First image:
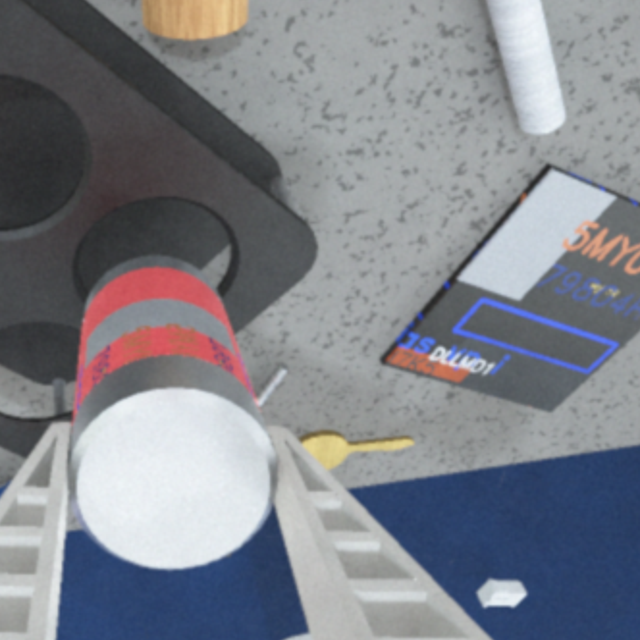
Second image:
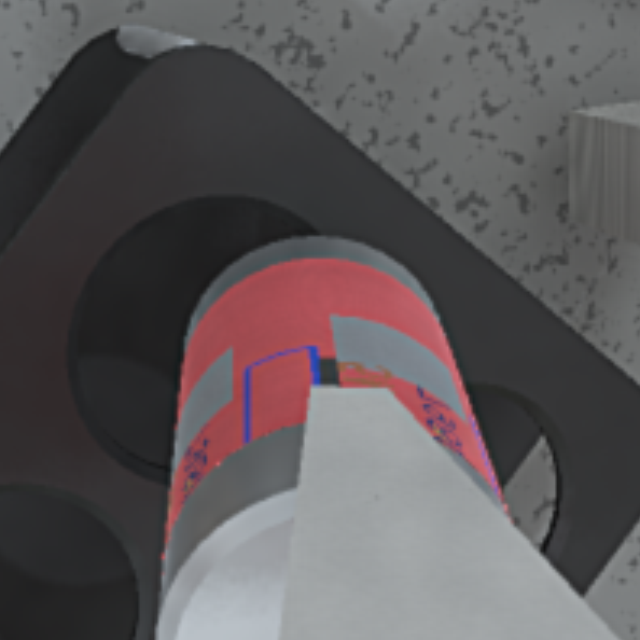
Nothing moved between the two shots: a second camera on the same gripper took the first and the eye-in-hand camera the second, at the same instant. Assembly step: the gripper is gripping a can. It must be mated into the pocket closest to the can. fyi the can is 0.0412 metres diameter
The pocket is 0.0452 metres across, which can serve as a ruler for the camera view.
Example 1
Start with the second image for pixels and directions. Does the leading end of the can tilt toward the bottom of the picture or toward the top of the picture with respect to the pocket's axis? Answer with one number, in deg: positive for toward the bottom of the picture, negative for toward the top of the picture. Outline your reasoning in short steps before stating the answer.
Leading end at [313, 354]
10 mm back along its center line: [316, 380]
If it were straight, that would be at [337, 373]
The difference has a component of 6.1 px toward the bottom of the picture
At about 6.23 px/mm, that's 6.1 / 6.23 = 1.0 mm
Its back end leans asin(1.0 / 10) = 6° that way, so its leading end points toward the top of the picture
So: -6

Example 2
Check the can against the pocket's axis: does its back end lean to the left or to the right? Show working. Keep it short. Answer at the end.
Leading end at [313, 354]
10 mm back along its center line: [316, 380]
If it were straight, that would be at [337, 373]
The difference has a component of 19.6 px to the left
At about 6.1 px/mm, that's 19.6 / 6.1 = 3.2 mm
Its back end leans asin(3.2 / 10) = 19° that way, so its leading end points to the right
So: Left
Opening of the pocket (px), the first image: [156, 267]
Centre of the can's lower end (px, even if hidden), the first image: [153, 319]
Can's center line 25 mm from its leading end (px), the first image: [157, 356]
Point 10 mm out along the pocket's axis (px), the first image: [161, 289]
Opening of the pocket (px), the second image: [217, 345]
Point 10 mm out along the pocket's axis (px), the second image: [237, 363]
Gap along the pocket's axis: 7.0 mm
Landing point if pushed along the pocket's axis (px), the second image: [298, 342]
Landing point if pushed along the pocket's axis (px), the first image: [150, 304]

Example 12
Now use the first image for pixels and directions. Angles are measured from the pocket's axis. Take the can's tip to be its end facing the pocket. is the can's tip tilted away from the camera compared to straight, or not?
yes

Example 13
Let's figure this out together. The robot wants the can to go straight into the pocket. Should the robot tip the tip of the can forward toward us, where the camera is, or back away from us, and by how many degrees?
Forward toward us, 20 degrees.
